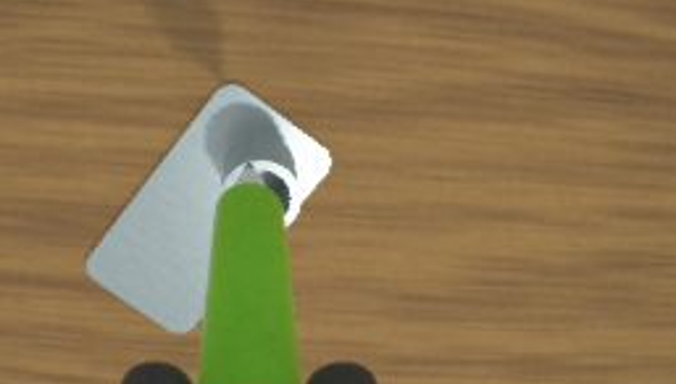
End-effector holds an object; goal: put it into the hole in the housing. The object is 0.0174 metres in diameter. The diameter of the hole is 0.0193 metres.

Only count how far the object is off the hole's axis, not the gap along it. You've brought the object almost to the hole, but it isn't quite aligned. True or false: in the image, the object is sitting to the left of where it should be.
True
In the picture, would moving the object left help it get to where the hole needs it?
No
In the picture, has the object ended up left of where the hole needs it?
Yes
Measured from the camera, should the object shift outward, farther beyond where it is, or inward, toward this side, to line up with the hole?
Outward
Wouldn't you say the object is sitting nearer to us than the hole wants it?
Yes
